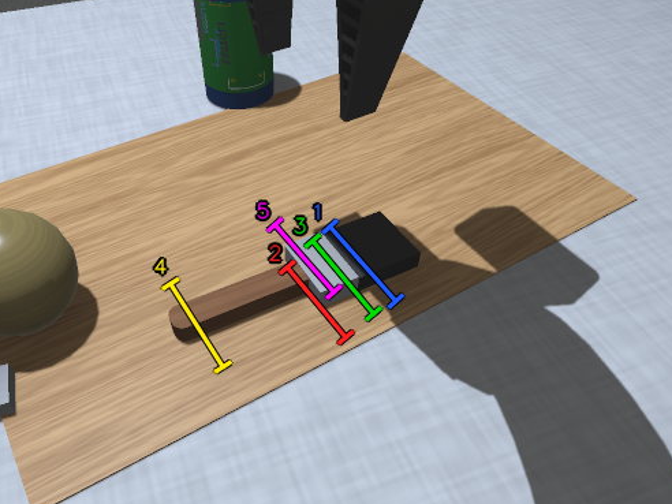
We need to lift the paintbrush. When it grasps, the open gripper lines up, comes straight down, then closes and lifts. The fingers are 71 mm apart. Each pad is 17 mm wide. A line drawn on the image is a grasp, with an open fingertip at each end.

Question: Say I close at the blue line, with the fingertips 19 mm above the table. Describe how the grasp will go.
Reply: The fingers miss it, and close on air.
